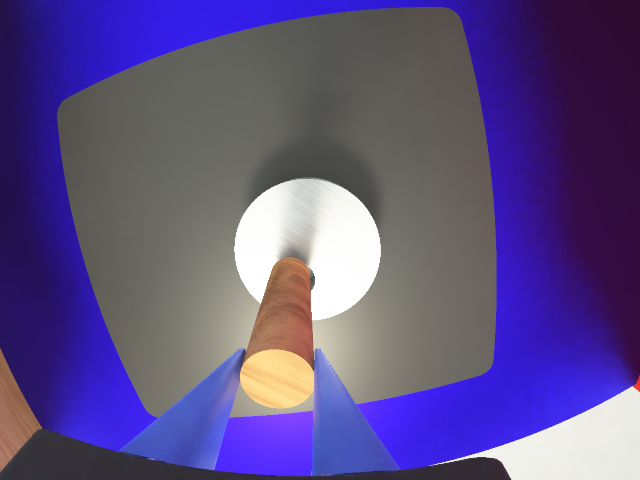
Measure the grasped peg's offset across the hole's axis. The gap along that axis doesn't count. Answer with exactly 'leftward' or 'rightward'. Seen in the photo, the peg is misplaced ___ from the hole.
leftward
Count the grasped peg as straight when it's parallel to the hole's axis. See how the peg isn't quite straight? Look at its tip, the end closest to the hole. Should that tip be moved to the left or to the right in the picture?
Right
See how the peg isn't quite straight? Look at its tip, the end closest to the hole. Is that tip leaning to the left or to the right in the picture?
Left
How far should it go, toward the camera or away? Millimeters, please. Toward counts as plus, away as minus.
-5.0 mm
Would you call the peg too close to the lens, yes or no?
Yes
